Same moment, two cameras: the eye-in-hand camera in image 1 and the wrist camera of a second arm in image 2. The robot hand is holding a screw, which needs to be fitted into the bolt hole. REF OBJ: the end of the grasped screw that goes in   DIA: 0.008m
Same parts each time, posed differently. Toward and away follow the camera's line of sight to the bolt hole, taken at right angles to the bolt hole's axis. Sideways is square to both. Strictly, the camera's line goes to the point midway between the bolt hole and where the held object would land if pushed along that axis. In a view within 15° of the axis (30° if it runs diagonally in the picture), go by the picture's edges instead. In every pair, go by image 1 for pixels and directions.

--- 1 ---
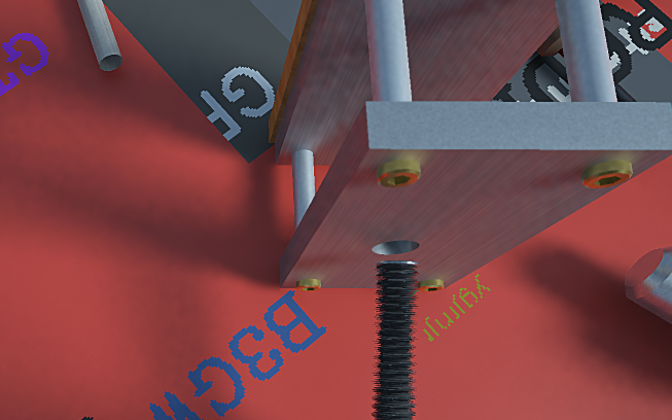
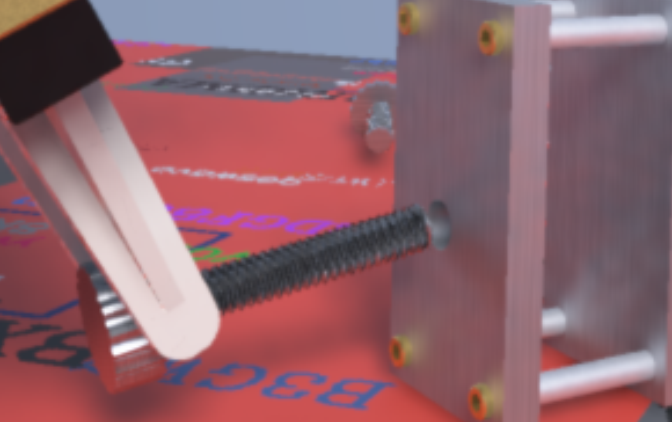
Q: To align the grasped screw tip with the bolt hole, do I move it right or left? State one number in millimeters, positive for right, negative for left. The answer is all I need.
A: -0.1

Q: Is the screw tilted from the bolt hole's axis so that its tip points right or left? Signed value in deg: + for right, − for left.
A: 6

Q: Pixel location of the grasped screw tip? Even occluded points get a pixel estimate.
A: (397, 262)

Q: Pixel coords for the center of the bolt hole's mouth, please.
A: (395, 247)

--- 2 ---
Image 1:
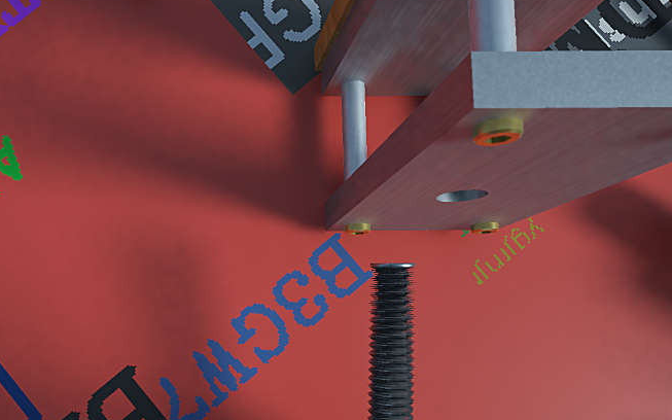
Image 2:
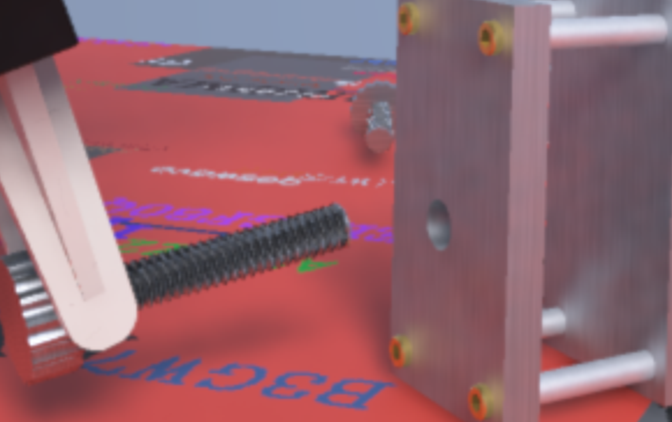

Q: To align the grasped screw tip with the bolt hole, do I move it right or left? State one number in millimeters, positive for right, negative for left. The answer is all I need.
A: 11.7

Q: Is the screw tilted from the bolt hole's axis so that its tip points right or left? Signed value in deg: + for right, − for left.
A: 3

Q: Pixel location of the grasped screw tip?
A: (392, 263)

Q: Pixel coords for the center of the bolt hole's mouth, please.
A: (461, 196)

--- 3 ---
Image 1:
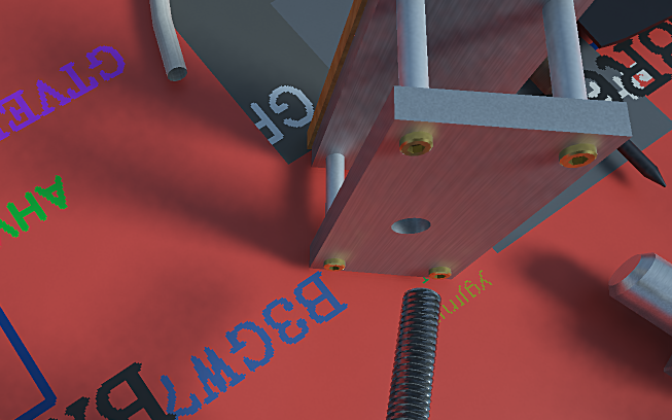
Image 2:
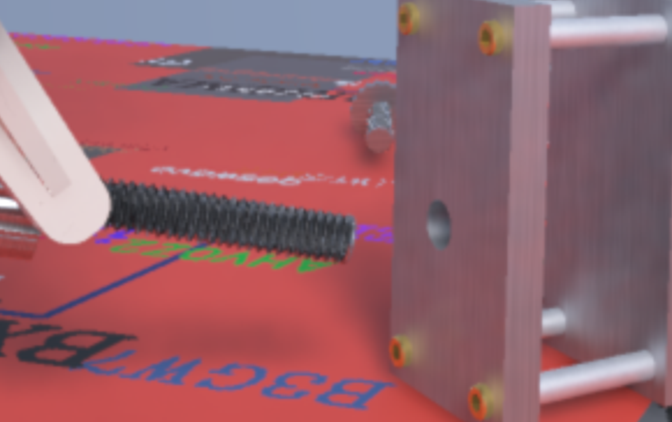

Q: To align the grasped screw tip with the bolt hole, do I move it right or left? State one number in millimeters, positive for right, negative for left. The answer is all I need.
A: -1.7

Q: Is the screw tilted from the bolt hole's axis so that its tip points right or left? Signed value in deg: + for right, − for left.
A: 7

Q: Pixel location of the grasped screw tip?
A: (422, 297)

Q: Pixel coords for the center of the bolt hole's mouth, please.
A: (410, 226)
